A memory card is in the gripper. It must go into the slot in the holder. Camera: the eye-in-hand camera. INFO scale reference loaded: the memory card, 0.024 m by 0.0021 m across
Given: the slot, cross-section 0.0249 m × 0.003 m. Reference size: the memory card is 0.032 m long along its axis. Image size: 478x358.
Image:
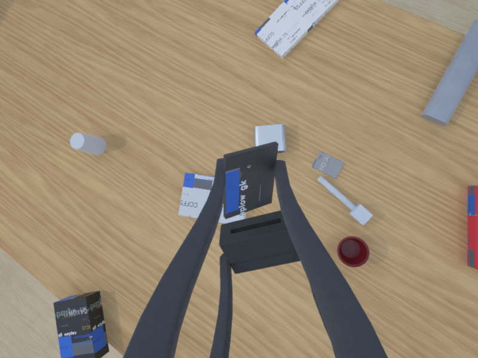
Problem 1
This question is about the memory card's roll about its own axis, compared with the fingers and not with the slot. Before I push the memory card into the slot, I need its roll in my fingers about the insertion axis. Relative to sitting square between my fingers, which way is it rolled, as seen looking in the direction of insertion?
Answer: Counterclockwise
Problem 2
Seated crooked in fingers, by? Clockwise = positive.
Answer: -30°
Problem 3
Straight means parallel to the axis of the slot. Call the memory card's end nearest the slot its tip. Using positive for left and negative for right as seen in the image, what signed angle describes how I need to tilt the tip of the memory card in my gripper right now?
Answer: -20°
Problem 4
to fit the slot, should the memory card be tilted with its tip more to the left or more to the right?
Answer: right
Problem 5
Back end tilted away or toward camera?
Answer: toward
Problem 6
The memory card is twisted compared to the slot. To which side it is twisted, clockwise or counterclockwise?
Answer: Counterclockwise
